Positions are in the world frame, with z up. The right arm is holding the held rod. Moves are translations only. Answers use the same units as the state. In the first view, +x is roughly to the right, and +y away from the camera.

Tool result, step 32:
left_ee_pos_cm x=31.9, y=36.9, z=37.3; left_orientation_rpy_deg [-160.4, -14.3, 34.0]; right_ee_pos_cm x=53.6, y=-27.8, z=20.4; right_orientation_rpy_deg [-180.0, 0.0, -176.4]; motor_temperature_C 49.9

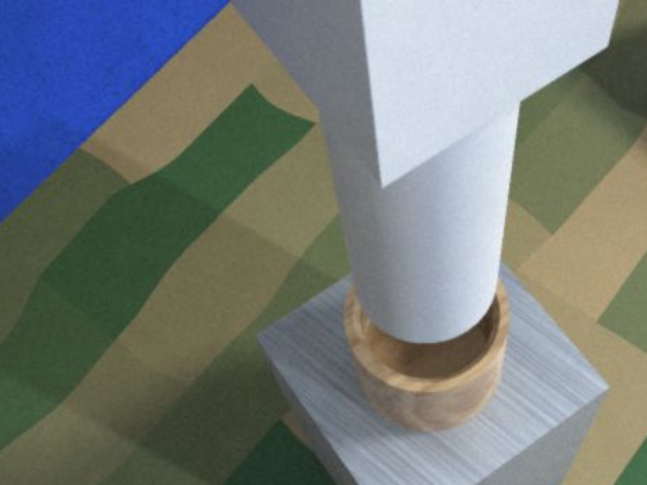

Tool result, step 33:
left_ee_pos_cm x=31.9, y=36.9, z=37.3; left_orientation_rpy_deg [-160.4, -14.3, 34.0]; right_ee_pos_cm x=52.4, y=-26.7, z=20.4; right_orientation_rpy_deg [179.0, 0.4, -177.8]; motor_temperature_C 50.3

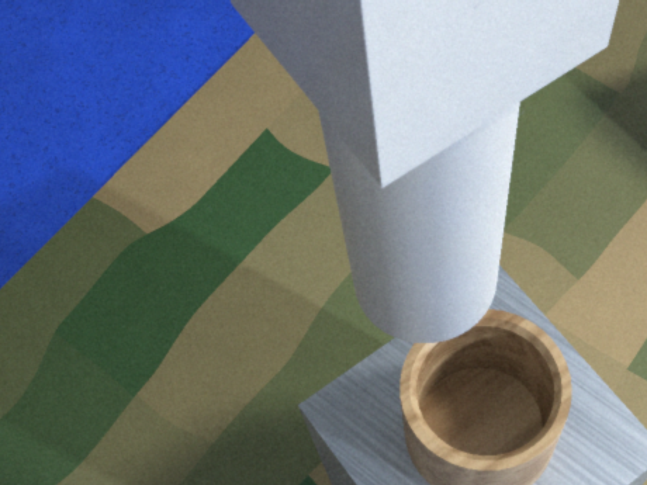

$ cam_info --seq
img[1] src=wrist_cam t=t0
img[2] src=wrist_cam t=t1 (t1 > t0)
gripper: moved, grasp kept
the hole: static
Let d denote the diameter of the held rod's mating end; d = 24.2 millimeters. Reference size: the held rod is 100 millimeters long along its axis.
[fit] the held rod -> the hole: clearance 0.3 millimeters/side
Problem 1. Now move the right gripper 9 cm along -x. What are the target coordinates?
x=43.4, y=-26.7, z=20.4
